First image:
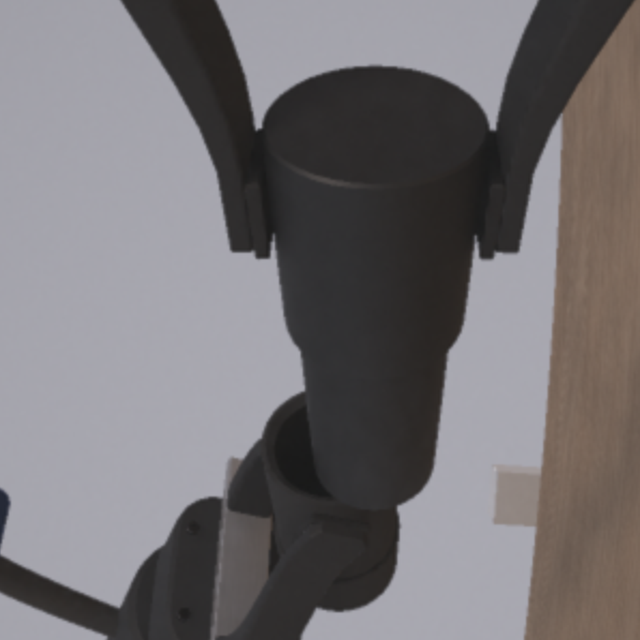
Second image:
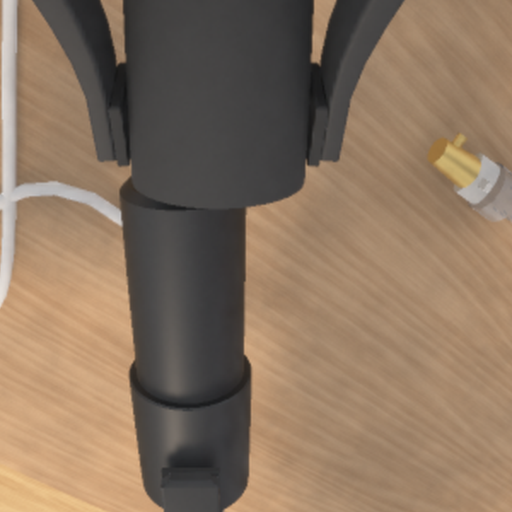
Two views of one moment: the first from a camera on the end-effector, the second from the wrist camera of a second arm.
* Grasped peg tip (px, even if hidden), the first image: (374, 461)
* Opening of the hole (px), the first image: (331, 442)
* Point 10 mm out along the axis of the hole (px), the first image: (329, 420)
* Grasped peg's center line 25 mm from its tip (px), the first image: (374, 401)
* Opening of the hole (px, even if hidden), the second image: (218, 175)
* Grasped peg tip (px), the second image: (182, 178)
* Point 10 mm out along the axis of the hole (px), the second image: (218, 218)
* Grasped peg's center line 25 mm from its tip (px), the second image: (186, 273)
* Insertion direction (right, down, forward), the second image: [0.00, -0.81, -0.58]
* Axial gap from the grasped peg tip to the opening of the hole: 4.6 mm
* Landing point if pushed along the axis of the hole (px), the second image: (181, 159)
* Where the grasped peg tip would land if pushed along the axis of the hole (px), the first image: (374, 470)
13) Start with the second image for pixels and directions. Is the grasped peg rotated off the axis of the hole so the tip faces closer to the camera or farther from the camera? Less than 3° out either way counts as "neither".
neither
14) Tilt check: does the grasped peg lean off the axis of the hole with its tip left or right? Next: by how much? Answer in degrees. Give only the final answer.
1° left
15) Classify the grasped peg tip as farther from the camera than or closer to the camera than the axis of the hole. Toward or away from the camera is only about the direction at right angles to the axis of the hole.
Farther
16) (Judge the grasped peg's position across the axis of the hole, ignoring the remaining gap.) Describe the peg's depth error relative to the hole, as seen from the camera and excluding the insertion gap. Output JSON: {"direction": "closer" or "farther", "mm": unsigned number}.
{"direction": "farther", "mm": 11.3}
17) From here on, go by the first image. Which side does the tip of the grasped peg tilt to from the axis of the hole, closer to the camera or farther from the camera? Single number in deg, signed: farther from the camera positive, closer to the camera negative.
-1
